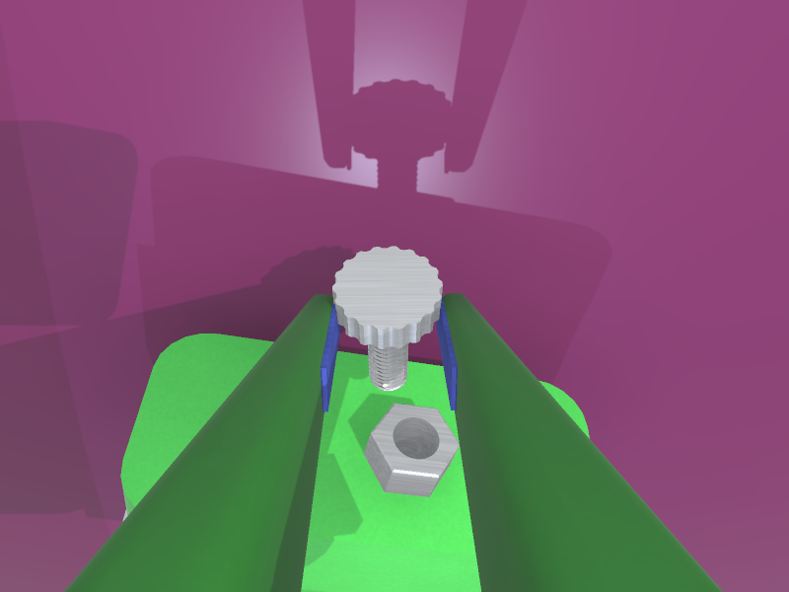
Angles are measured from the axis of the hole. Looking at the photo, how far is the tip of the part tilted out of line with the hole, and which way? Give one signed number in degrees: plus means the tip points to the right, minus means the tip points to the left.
10°
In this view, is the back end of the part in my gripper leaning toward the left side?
Yes
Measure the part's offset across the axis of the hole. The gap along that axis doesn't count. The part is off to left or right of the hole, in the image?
Left
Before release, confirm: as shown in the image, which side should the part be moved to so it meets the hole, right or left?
Right
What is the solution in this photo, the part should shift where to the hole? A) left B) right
B
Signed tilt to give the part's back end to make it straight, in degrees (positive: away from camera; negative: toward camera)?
+7°
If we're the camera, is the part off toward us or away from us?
away from us
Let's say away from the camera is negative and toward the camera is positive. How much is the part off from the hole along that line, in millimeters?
-10.5 mm
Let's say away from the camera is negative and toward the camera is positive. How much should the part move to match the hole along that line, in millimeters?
+10.5 mm
